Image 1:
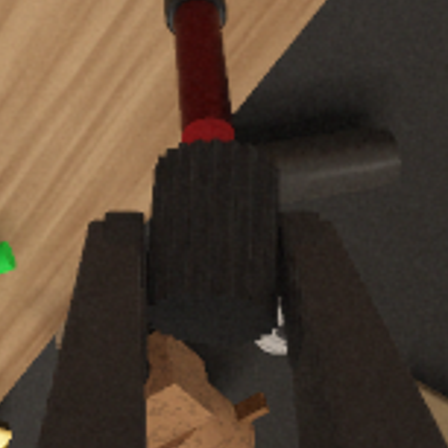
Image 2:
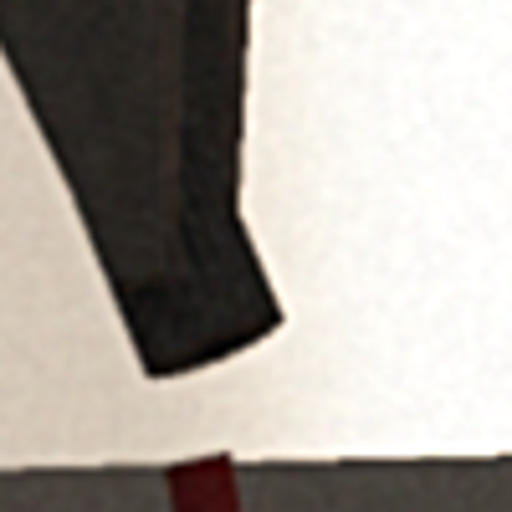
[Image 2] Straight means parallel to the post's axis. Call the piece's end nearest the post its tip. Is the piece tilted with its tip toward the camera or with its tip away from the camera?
It's tilted 9.0° with its tip toward the camera.
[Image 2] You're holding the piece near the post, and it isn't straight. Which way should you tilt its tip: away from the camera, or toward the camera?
away
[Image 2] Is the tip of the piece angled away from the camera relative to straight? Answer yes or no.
no
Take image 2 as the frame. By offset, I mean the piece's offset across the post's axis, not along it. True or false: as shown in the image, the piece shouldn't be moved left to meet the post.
False
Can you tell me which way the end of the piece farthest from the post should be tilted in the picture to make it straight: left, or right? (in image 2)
Right
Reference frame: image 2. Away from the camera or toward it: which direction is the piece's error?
Toward the camera.
